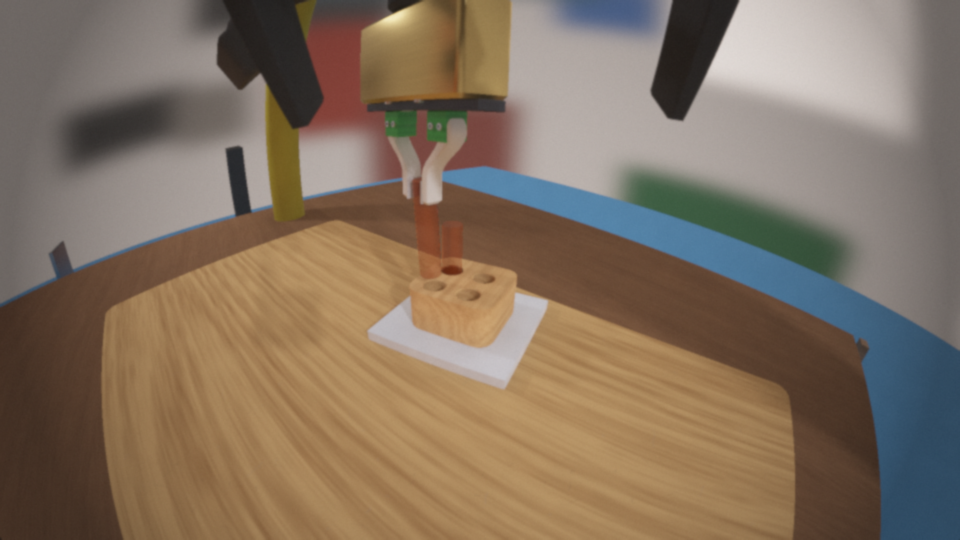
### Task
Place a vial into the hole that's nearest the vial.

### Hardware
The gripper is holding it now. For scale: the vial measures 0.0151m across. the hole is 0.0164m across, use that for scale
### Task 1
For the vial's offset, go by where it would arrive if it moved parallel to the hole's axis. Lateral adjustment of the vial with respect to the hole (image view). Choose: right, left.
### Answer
Right

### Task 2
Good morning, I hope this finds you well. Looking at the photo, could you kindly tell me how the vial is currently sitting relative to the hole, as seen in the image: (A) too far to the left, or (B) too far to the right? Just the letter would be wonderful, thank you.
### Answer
A

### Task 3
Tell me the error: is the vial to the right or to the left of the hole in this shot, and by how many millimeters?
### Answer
To the left, 2.3 millimeters

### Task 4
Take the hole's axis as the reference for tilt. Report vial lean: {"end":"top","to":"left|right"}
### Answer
{"end":"top","to":"left"}

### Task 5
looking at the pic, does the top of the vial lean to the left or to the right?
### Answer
left

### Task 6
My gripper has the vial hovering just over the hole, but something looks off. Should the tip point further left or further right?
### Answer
Further left.
